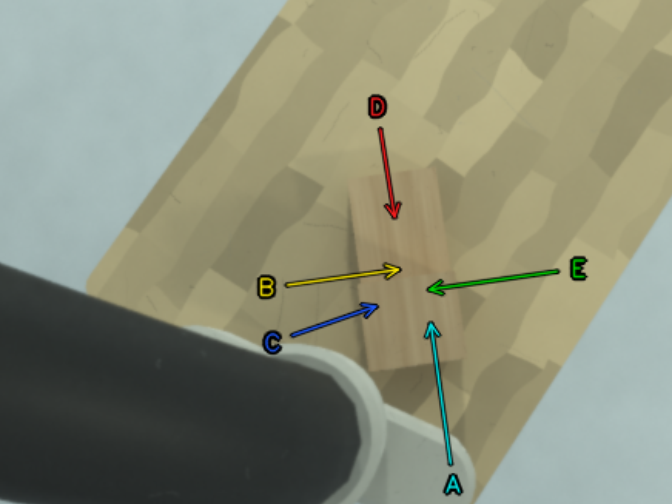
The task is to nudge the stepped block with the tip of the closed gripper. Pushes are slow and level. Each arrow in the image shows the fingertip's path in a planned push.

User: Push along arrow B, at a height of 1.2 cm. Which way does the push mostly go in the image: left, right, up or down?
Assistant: right

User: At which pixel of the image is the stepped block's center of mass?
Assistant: [408, 294]

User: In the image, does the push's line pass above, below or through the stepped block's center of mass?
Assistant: Above it

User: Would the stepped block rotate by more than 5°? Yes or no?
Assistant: Yes
